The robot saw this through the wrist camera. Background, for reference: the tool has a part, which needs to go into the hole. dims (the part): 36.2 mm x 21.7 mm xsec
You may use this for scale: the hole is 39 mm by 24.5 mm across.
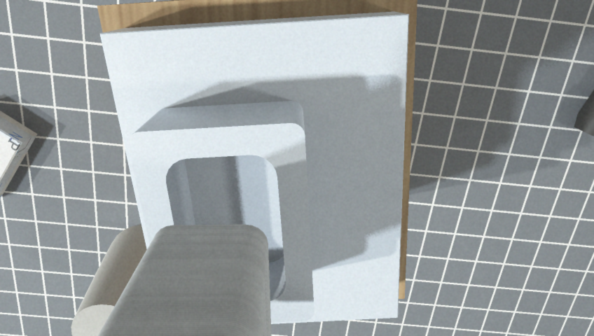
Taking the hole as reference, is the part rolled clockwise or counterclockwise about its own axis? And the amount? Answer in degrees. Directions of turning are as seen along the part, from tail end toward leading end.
clockwise, 2.9 deg
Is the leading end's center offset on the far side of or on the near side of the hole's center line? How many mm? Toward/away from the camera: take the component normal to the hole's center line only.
far side, 5.9 mm
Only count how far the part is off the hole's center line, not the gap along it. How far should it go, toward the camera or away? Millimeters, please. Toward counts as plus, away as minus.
+5.9 mm
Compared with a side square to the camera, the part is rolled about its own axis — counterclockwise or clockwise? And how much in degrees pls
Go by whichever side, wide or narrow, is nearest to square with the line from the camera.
counterclockwise, 15.5 deg
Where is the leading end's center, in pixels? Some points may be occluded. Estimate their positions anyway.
(216, 303)
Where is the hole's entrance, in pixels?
(228, 235)
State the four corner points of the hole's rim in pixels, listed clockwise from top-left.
(161, 159), (275, 153), (287, 300), (188, 305)
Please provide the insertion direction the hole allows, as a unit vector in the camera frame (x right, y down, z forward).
[-0.01, -0.37, 0.93]
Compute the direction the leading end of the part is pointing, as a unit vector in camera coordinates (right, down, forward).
[-0.01, -0.37, 0.93]
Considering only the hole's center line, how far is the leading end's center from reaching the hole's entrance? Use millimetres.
16.5 mm
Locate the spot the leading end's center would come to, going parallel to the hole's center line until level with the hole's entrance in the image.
(227, 257)
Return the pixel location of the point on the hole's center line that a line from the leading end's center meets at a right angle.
(217, 278)
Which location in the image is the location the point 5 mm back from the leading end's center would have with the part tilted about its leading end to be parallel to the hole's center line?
(212, 320)
